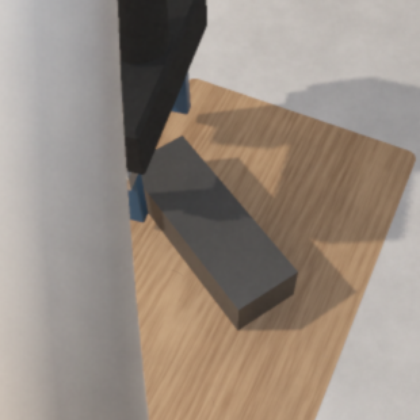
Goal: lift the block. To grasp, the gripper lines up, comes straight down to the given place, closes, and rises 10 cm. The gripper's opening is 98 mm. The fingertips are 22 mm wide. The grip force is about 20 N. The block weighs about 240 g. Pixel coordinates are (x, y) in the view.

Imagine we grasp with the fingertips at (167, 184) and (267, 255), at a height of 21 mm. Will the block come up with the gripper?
No.
